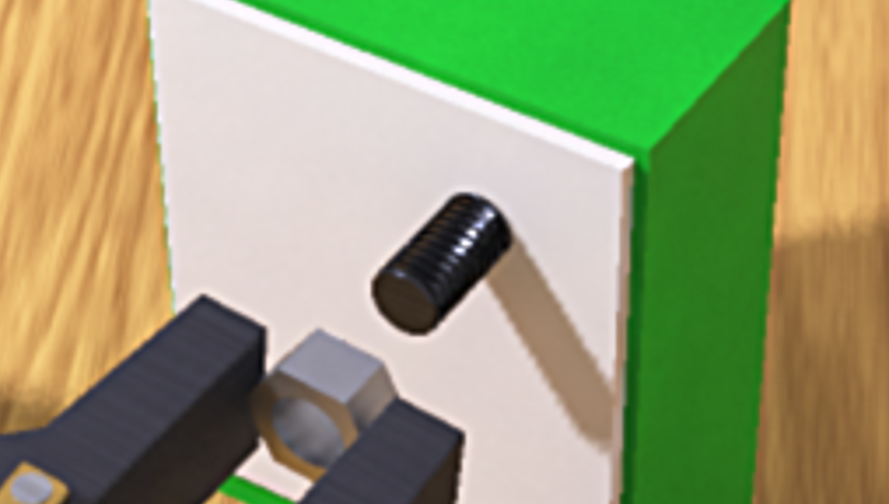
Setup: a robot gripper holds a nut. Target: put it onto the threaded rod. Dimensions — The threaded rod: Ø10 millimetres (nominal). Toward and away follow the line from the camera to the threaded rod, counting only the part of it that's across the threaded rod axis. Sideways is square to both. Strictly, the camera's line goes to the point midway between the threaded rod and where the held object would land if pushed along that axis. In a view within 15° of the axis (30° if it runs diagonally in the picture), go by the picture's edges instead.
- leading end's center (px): (348, 389)
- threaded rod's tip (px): (402, 304)
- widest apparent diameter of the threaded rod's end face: 80 px
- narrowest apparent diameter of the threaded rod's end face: 49 px
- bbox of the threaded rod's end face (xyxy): [369, 271, 436, 337]
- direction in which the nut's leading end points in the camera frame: [0.56, -0.63, 0.53]
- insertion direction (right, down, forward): [0.56, -0.63, 0.54]
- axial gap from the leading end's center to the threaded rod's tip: 13.2 mm
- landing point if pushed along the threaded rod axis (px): (409, 325)
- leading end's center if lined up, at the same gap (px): (340, 369)
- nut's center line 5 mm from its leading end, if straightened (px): (324, 414)
